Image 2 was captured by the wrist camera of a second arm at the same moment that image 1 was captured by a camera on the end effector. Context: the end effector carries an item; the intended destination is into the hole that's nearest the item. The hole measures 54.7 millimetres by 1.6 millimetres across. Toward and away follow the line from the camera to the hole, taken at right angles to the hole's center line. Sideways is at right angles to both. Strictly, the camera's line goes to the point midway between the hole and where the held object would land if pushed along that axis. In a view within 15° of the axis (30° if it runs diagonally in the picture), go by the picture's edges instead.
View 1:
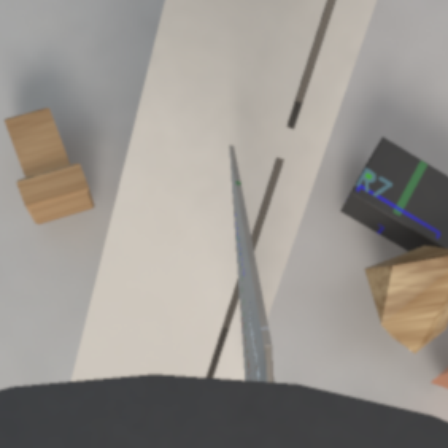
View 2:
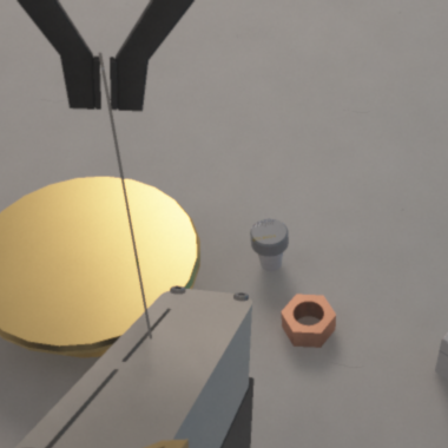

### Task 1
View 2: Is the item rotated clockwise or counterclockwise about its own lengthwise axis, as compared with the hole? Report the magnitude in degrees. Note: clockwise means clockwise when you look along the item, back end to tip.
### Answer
20° counterclockwise
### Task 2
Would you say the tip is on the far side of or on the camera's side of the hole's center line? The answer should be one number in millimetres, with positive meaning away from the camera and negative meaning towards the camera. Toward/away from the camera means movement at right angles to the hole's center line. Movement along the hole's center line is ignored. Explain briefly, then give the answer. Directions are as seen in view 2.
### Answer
View 2: tip at [146, 314], hole at [148, 332]
View 1: tip at [240, 276], hole at [241, 278]
Let g be the gap along the axis, d the offset away from view 2's camera, and s the offset to the right in view 2
s ≈ -0.6 mm
In view 2 it looks 6.3 mm out along the axis: 0.93 g + 0.36 d = 6.3
In view 1 it looks -0.3 mm out along the axis: 0.35 g + 0.89 d + 0.28 s = -0.3
Solving: g = 8.1 mm, d = -3.3 mm
Final answer: -3.3
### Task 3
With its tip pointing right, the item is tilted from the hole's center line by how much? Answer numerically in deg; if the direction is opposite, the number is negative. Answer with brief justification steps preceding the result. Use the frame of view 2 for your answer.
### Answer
Tip at [146, 314]
50 mm back along its center line: [121, 169]
If it were straight, that would be at [146, 170]
The difference has a component of 25.6 px left
At about 3.15 px/mm, that's 25.6 / 3.15 = 8.1 mm
Its back end leans asin(8.1 / 50) = 9° that way, so its tip points right
Final answer: 9
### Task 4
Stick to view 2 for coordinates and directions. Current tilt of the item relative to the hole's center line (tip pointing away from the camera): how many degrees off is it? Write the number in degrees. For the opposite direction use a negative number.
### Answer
-3
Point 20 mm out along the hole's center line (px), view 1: [230, 312]
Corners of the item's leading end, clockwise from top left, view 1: [229, 152], [234, 152], [249, 384], [245, 384]
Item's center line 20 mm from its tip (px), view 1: [245, 317]
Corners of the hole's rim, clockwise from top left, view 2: [167, 308], [171, 309], [126, 361], [121, 360]
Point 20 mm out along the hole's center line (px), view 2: [148, 278]
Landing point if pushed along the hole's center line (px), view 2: [146, 336]
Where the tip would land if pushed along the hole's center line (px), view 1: [244, 264]
